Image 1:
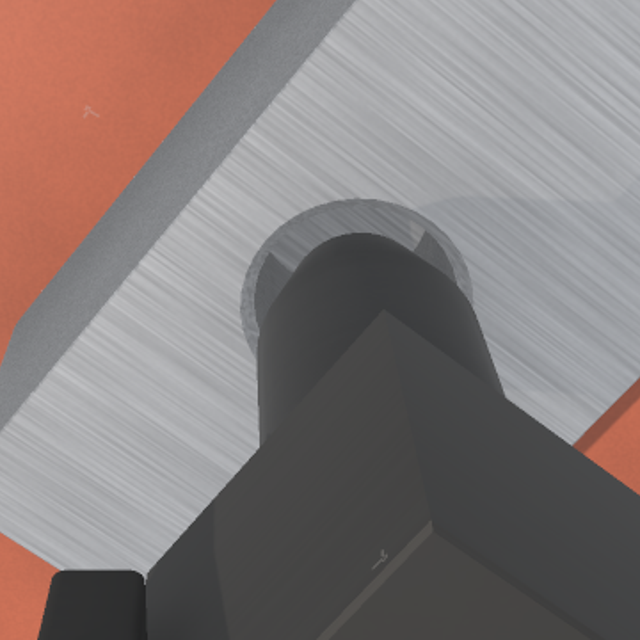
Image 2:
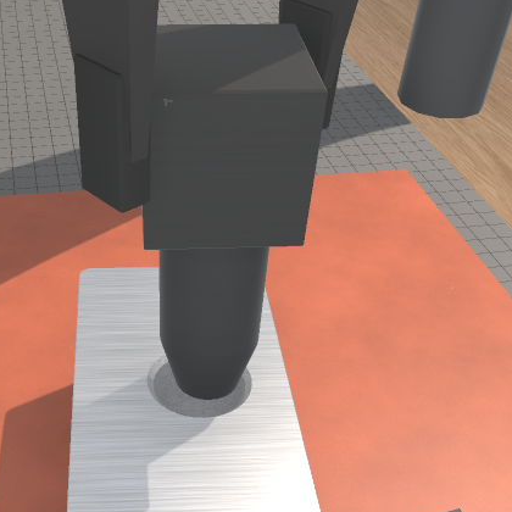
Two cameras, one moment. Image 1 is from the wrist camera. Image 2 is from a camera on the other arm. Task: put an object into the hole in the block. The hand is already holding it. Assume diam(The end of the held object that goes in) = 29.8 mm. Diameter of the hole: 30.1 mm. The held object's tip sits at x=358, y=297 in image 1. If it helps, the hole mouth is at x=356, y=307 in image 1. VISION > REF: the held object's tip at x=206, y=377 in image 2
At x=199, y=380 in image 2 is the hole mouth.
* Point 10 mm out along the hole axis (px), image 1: x=361, y=337
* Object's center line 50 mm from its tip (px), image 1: x=394, y=486
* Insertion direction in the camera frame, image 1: [-0.01, -0.37, 0.93]
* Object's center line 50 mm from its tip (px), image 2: x=214, y=242
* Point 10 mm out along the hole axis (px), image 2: x=201, y=356
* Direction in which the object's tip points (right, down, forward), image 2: [-0.02, 0.69, 0.73]
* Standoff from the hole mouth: 3.4 mm
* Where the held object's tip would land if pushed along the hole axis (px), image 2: x=206, y=385
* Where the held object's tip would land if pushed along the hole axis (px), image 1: x=357, y=288
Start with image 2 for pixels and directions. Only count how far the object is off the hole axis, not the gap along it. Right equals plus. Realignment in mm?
-2.3 mm
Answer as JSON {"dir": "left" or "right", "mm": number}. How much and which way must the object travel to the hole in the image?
{"dir": "left", "mm": 2.3}
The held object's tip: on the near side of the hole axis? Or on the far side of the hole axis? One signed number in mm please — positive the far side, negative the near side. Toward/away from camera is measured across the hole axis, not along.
-2.1
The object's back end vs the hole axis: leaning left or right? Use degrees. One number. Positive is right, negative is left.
-1
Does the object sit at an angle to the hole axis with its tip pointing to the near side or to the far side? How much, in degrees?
Far side, 1°
